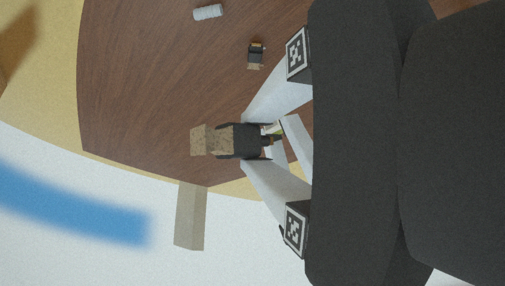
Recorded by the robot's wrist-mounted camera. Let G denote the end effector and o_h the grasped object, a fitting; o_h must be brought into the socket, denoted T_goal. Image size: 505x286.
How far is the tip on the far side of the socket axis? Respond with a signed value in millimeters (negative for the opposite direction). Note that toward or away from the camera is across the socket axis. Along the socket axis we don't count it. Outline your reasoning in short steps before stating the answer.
Tip at [266, 141], socket at [270, 123]
Gap along the axis ≈ 23.6 mm
Pushed straight in, it lands at [285, 142]
Its miss has a component of 15.4 px to the near side
Scale that way ≈ 0.66 px/mm
Offset = 15.4 / 0.66 = 23.3 mm
Answer: -23.3

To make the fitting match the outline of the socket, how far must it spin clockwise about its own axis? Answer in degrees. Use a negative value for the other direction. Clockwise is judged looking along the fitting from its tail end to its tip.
-11

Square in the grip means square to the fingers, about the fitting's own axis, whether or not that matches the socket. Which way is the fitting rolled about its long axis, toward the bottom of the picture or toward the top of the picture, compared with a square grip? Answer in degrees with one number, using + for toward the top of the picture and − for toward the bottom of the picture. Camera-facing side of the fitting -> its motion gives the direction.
5

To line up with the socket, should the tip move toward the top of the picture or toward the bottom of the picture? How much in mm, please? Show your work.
Tip at [266, 141], socket at [270, 123]
Gap along the axis ≈ 23.6 mm
Pushed straight in, it lands at [285, 142]
Its miss has a component of 17.5 px toward the bottom of the picture
Scale that way ≈ 0.98 px/mm
Offset = 17.5 / 0.98 = 17.9 mm
Answer: Up, 17.9 mm
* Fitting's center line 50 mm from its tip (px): [216, 141]
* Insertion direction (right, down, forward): [0.83, 0.00, 0.56]
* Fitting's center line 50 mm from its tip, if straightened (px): [215, 141]
